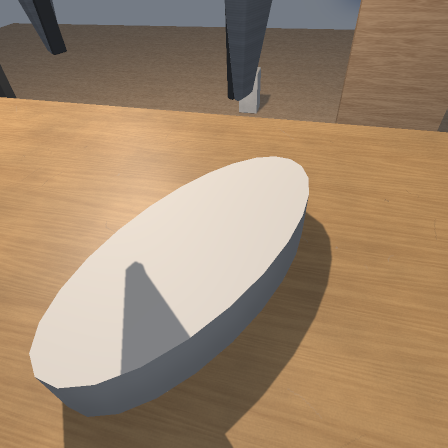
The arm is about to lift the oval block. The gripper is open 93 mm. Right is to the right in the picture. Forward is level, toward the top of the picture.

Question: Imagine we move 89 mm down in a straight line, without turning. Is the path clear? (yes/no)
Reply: no
